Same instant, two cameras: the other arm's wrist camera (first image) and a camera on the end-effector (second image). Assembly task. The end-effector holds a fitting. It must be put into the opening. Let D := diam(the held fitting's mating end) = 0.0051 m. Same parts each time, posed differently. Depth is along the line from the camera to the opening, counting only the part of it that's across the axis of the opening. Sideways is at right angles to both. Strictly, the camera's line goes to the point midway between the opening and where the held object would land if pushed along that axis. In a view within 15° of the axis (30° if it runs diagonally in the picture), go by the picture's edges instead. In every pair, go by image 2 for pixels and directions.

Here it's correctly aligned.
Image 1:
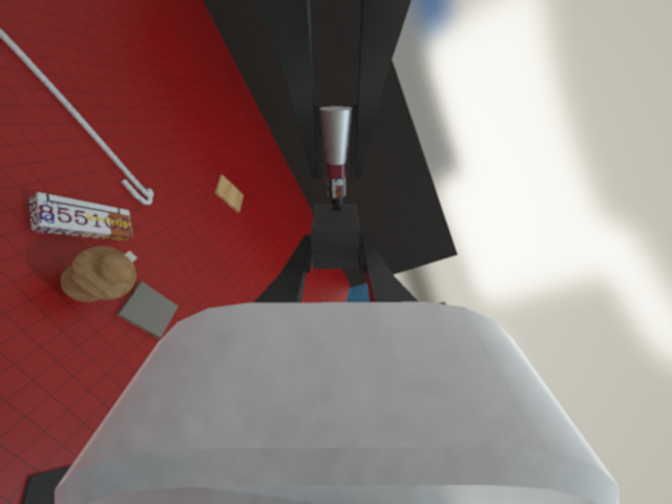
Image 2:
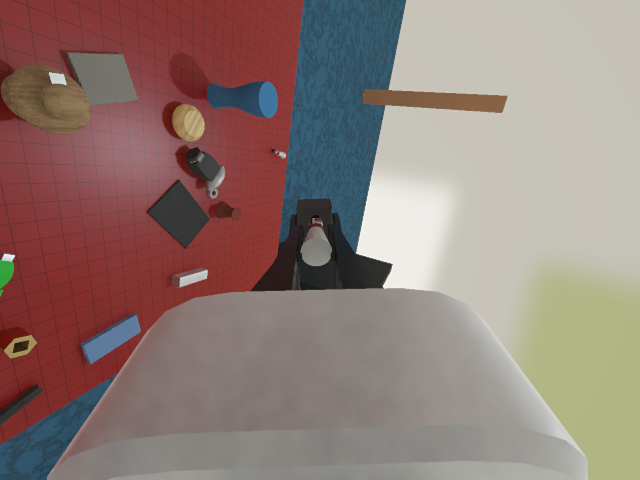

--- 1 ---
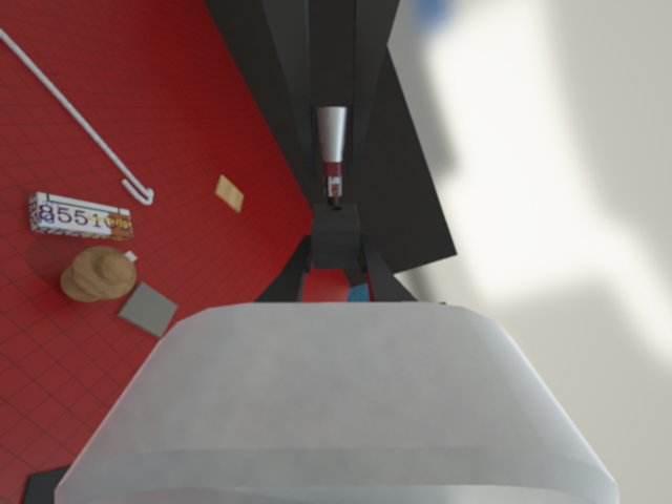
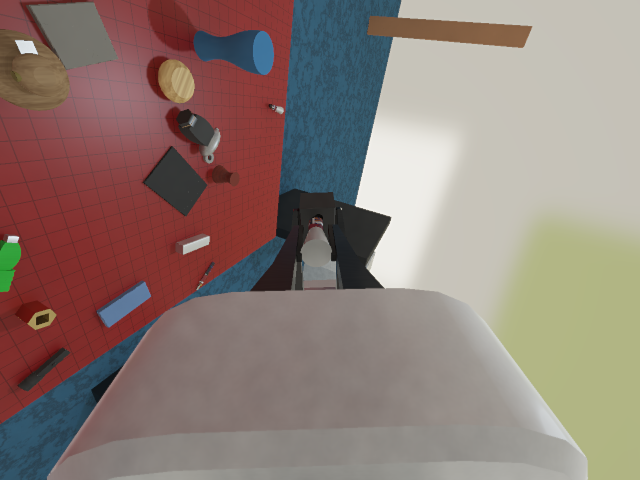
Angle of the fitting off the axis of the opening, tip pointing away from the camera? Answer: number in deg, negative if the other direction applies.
9.9
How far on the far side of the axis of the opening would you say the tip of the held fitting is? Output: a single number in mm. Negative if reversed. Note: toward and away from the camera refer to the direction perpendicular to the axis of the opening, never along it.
0

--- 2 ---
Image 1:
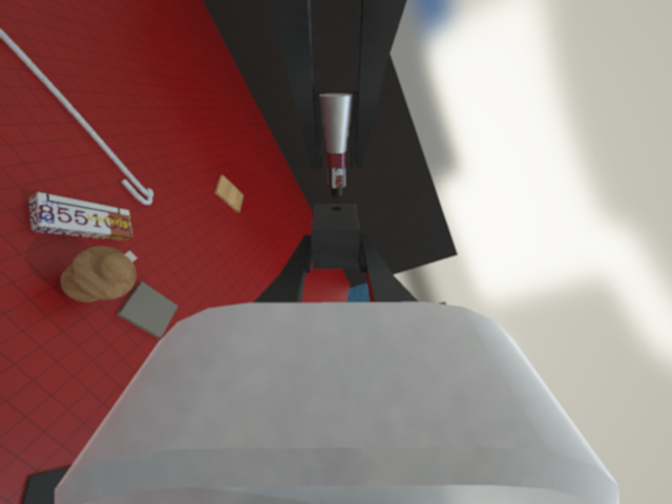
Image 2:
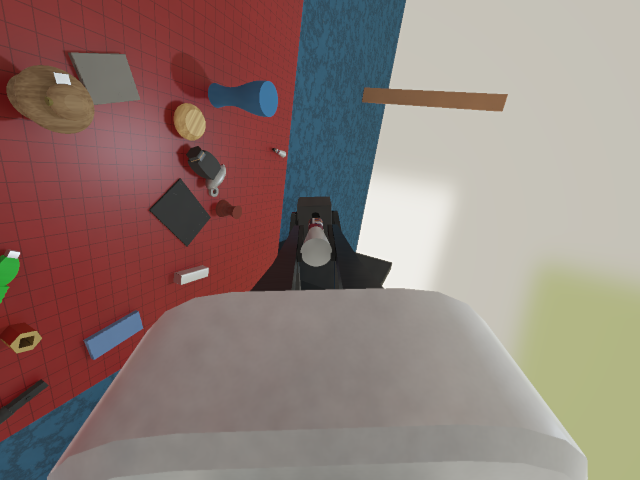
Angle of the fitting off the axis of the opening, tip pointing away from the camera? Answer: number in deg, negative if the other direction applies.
0.0
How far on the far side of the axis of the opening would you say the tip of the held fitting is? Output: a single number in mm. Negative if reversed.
0
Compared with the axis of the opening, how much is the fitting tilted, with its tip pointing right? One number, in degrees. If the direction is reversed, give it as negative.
0.0

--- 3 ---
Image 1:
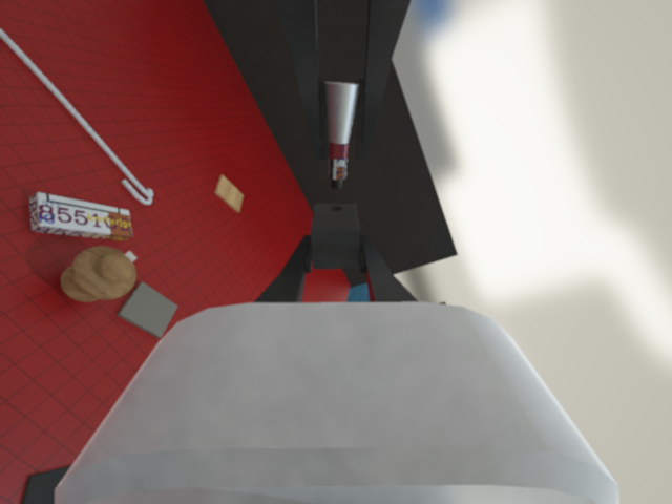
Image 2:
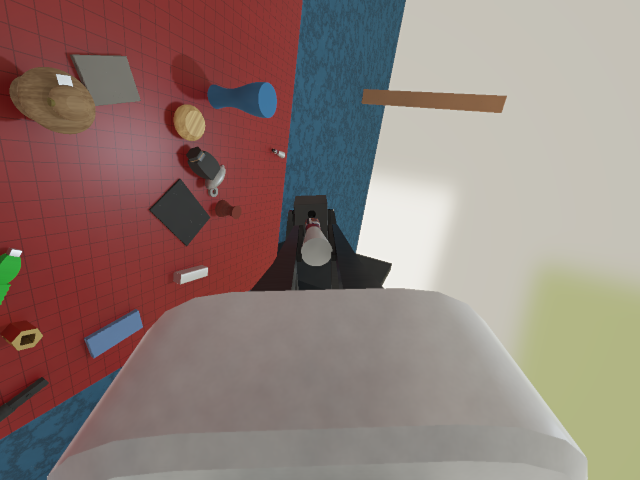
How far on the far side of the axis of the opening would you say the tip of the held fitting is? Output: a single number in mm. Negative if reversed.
0
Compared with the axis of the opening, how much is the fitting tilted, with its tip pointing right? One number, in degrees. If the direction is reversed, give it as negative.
-3.4

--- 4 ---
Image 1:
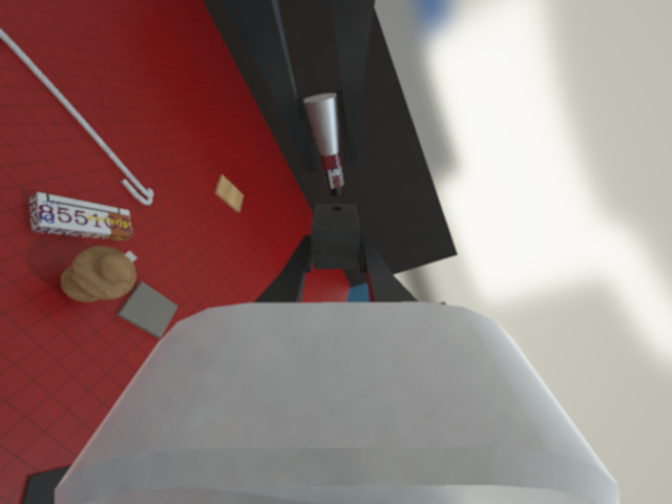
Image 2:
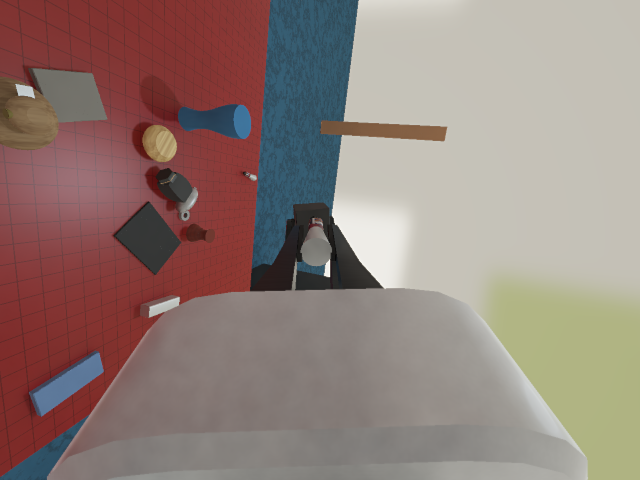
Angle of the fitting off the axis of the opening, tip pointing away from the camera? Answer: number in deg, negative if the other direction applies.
-0.8
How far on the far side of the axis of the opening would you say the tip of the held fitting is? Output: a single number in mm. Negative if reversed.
-1
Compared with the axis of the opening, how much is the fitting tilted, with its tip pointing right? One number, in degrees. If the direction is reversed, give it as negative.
10.0

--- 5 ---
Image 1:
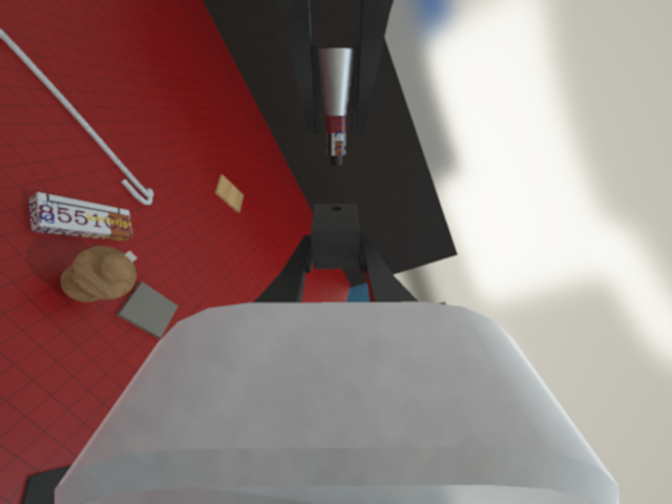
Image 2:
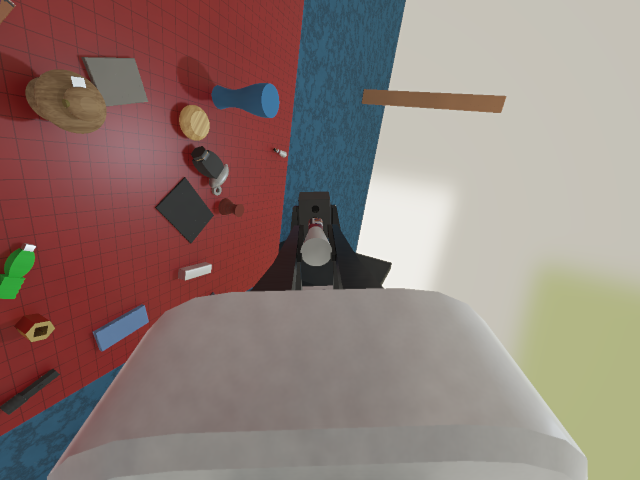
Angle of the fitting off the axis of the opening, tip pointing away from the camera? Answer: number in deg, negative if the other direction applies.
0.0
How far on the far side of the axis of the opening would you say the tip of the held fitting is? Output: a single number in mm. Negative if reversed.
0
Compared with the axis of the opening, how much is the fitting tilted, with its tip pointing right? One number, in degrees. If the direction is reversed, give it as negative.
-0.2
